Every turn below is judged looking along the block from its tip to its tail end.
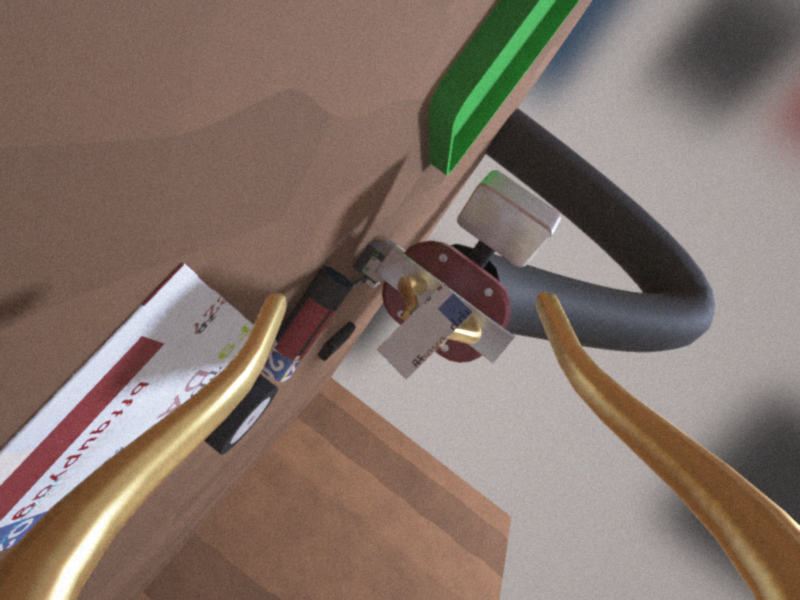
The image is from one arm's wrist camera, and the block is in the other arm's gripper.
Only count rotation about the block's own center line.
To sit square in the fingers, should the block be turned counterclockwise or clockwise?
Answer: counterclockwise
